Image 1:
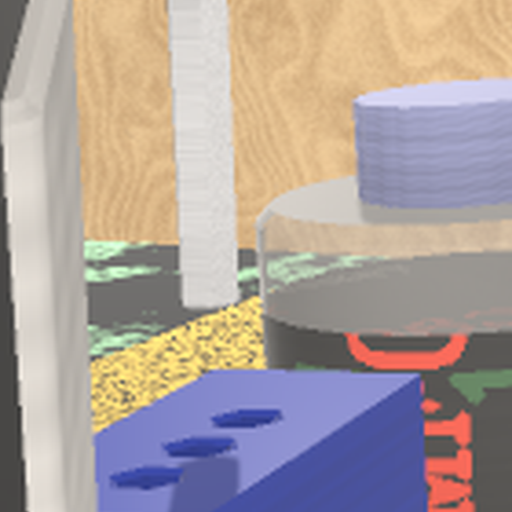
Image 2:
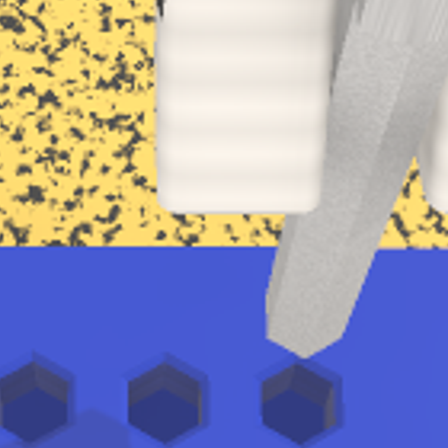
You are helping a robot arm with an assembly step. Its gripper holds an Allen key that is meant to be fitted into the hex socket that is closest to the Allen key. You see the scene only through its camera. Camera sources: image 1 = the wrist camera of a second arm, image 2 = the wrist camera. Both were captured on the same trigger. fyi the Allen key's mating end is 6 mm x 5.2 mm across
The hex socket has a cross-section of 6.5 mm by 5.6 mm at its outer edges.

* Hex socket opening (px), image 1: (246, 418)
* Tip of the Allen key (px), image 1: (210, 303)
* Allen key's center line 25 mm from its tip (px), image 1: (197, 24)
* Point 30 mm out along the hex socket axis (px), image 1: (220, 93)
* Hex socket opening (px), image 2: (298, 400)
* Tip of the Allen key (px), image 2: (302, 319)
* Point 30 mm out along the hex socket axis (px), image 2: (342, 252)
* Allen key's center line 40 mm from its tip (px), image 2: (380, 73)
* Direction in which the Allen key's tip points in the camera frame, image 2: [0.00, 0.45, 0.89]
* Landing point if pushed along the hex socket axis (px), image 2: (289, 368)
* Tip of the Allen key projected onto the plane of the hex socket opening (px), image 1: (220, 419)
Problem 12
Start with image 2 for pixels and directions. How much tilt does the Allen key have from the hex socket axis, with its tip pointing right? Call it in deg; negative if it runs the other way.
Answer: -1
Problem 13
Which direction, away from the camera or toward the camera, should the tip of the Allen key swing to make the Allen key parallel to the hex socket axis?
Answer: Toward
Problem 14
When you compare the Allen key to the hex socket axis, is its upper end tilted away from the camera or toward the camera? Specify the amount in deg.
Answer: Toward, 2 degrees
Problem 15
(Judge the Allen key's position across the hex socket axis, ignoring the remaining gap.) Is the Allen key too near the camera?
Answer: No
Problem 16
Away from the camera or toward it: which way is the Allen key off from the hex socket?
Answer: away
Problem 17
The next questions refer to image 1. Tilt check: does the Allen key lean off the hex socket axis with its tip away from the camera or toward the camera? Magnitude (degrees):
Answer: Away, 1 degree
